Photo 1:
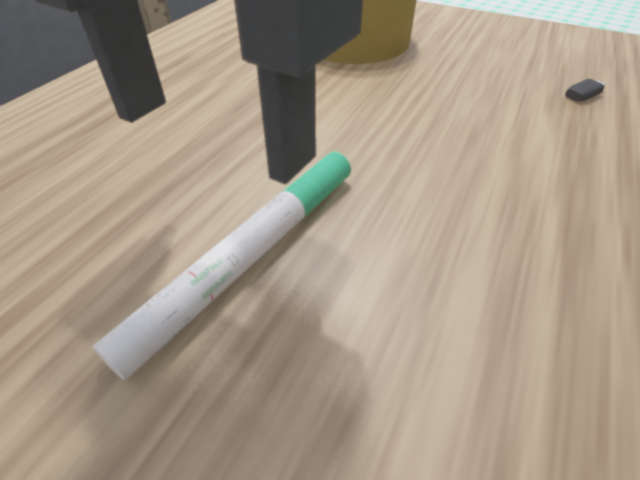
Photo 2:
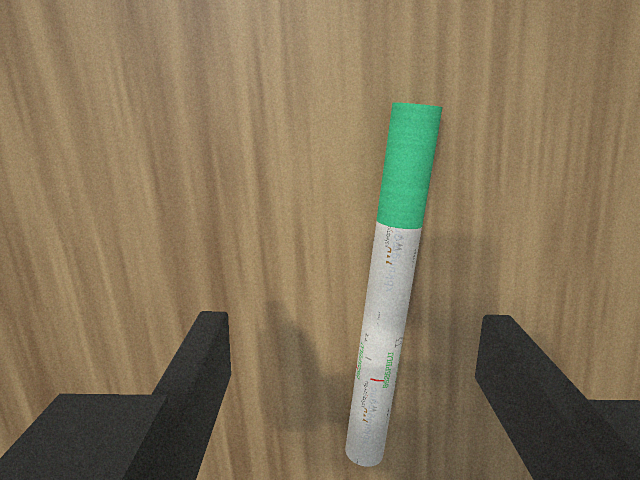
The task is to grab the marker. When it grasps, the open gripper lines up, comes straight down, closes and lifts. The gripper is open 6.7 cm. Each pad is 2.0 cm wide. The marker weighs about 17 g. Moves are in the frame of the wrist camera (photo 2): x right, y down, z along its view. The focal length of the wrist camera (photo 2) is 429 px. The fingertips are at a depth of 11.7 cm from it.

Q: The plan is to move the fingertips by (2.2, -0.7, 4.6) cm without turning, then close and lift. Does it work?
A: Yes
